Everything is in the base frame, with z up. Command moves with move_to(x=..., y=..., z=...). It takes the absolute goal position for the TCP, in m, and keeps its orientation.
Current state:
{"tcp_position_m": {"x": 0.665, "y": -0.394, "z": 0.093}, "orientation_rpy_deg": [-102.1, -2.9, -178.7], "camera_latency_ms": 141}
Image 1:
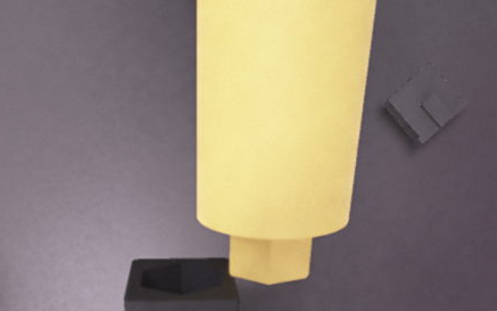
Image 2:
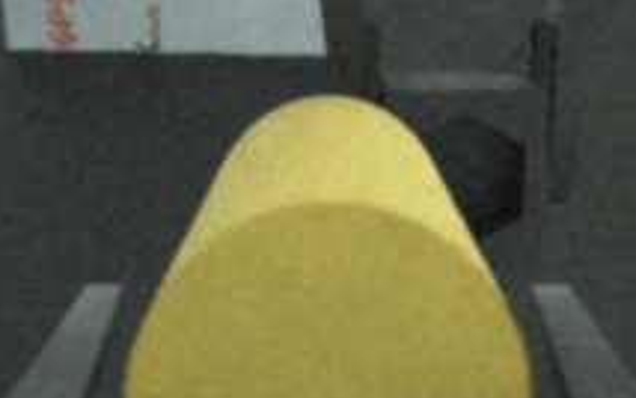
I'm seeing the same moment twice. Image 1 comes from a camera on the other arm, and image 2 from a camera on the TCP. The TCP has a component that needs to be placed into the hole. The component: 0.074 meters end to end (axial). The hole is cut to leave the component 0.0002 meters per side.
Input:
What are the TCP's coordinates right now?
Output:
{"x": 0.665, "y": -0.394, "z": 0.093}
